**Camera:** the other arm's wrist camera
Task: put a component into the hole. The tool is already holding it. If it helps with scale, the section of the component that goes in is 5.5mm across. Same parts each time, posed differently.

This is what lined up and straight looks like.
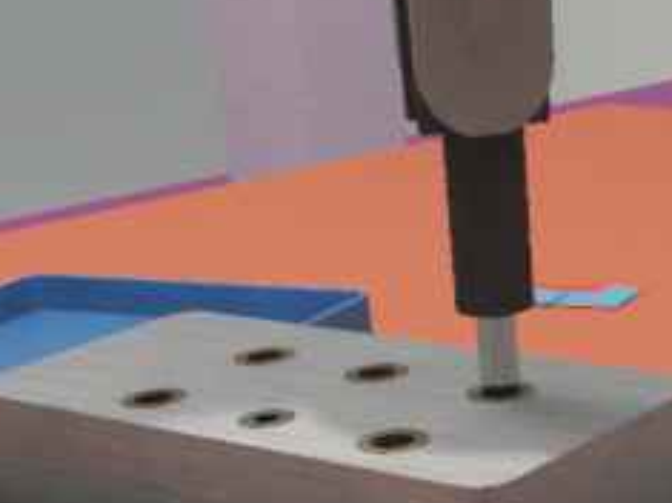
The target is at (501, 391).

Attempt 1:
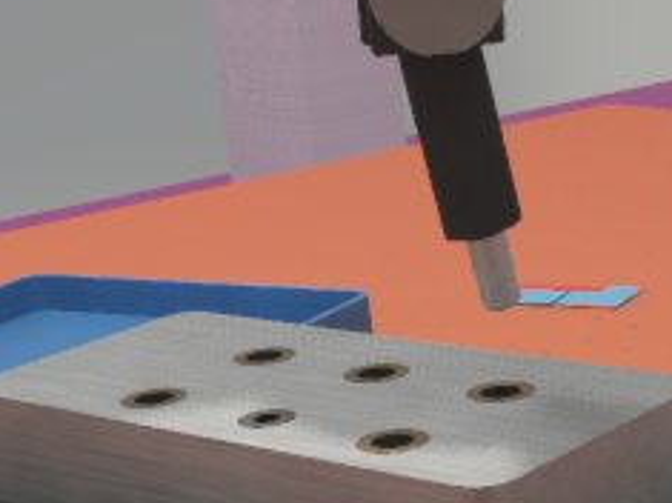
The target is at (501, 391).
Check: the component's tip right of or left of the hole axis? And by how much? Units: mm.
right, 1.1 mm

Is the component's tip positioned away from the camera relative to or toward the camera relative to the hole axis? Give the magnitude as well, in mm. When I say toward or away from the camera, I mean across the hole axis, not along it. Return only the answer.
away, 2.6 mm
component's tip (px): (503, 306)

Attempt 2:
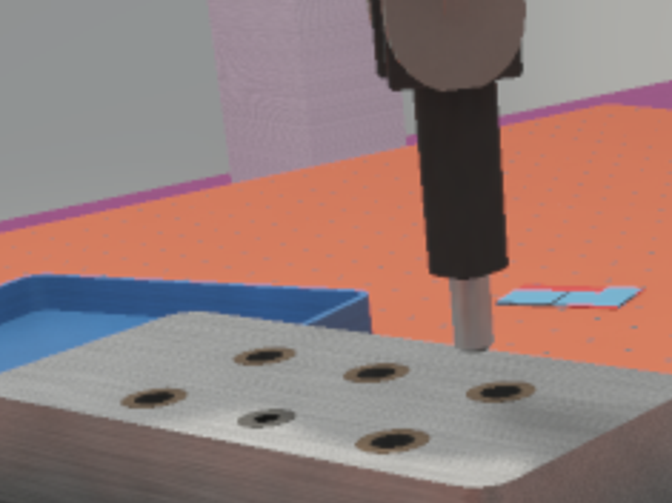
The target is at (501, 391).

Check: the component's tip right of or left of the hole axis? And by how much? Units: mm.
left, 3.2 mm

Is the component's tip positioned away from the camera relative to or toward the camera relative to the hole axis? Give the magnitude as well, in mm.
toward, 1.4 mm
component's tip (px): (474, 349)

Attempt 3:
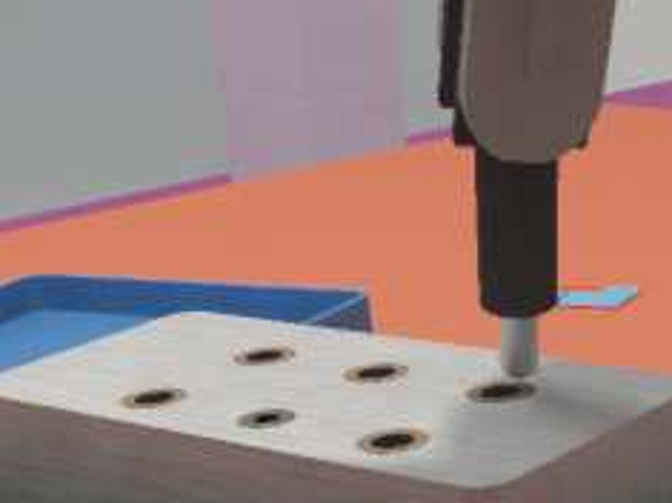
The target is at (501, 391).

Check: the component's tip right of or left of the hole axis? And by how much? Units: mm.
right, 2.8 mm

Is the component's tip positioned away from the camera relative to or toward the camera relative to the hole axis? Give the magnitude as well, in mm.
away, 2.8 mm
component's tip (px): (519, 371)

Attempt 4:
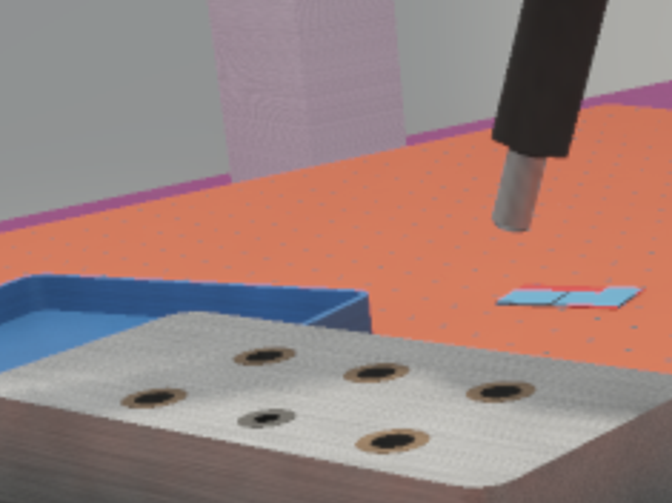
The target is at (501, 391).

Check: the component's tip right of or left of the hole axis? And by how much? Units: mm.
right, 2.6 mm

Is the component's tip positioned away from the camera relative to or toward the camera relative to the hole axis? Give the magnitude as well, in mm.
away, 7.1 mm
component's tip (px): (509, 229)

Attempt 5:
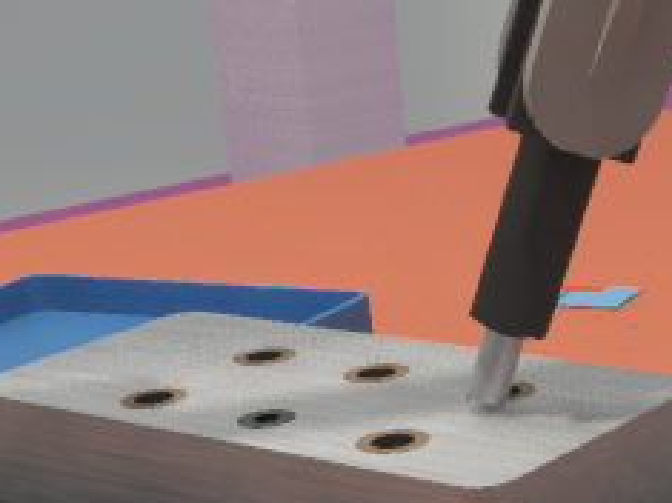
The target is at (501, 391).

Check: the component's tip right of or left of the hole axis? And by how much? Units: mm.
left, 2.5 mm

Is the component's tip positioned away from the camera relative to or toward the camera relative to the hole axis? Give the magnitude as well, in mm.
toward, 7.8 mm
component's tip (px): (483, 404)

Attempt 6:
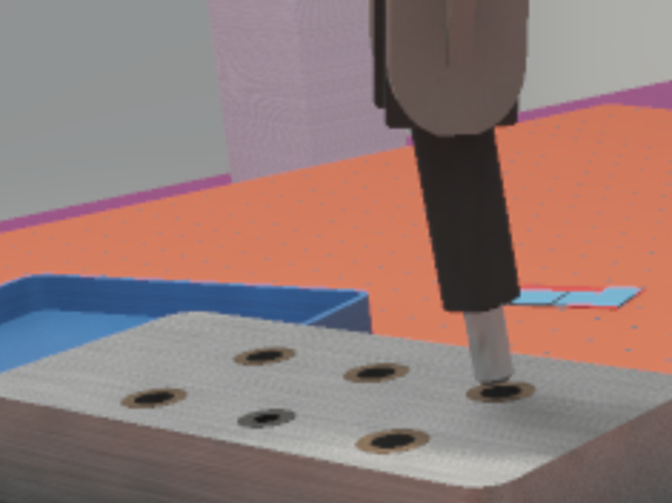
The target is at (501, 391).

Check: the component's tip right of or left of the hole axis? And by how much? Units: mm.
left, 0.7 mm

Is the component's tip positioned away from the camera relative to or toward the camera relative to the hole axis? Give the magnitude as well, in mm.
toward, 1.3 mm
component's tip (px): (495, 381)

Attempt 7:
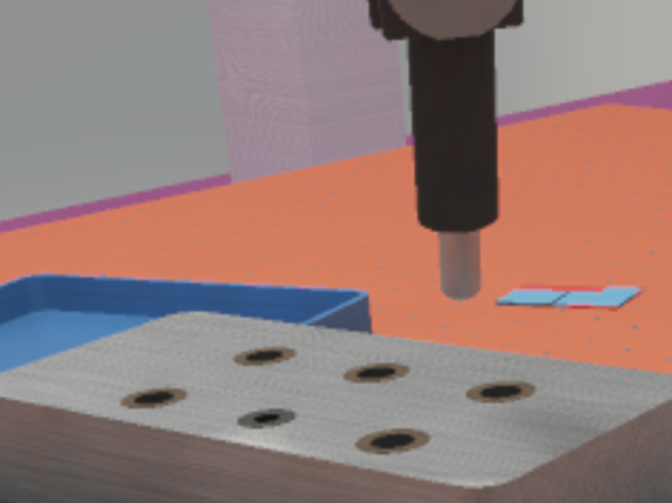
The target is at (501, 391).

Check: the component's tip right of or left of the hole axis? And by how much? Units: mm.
left, 4.4 mm

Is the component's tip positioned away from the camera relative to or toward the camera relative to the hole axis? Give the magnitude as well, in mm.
toward, 0.9 mm
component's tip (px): (461, 294)
